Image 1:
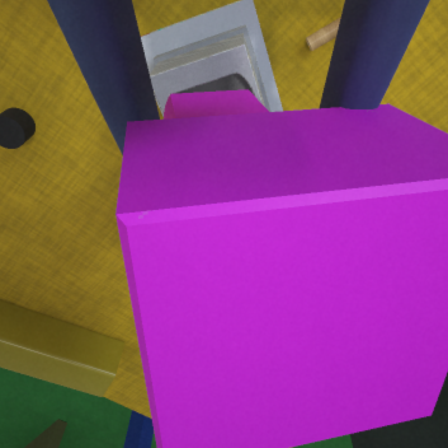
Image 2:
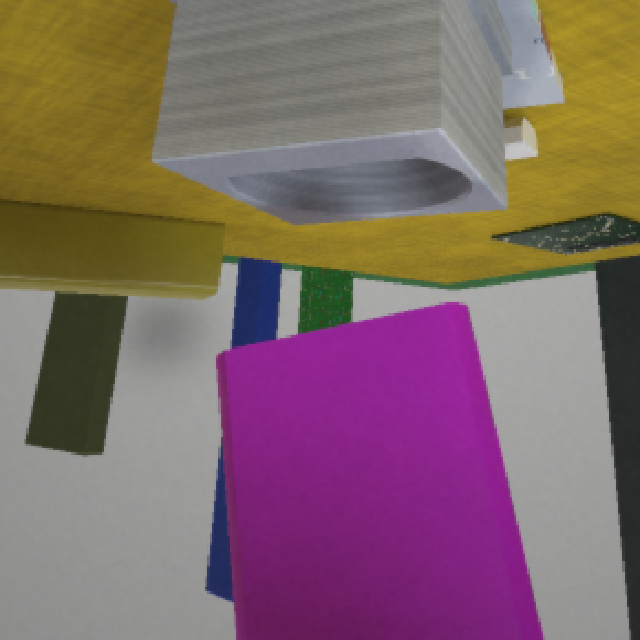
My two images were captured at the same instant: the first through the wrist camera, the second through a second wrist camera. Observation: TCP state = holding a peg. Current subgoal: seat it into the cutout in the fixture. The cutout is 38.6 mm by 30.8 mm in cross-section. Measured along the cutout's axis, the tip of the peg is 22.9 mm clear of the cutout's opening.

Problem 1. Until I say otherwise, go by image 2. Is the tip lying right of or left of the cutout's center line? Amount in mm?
0.3 mm right
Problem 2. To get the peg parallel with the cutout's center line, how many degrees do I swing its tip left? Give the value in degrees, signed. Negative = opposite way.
-11
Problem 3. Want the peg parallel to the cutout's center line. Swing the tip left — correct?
No
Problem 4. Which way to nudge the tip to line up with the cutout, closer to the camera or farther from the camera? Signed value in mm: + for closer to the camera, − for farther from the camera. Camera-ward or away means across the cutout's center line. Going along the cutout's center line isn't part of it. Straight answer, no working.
-4.5
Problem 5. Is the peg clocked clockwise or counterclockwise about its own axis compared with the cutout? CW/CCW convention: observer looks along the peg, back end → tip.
Clockwise
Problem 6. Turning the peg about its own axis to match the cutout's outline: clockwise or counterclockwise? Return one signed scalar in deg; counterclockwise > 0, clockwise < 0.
+18
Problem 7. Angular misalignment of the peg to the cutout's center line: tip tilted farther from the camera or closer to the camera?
Farther
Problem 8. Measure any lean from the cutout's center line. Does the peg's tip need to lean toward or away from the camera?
It needs to lean toward the camera.
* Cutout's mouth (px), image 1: (212, 109)
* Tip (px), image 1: (211, 118)
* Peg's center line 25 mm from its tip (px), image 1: (221, 141)
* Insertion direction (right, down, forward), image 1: [0.00, -0.51, 0.86]
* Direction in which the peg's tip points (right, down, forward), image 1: [-0.20, -0.46, 0.86]
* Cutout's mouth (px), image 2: (350, 188)
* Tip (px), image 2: (346, 335)
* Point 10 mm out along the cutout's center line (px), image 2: (348, 250)
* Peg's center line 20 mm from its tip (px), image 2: (370, 491)
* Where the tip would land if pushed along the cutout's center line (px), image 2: (352, 181)
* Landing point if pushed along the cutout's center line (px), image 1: (213, 99)
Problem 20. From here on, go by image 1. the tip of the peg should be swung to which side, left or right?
right
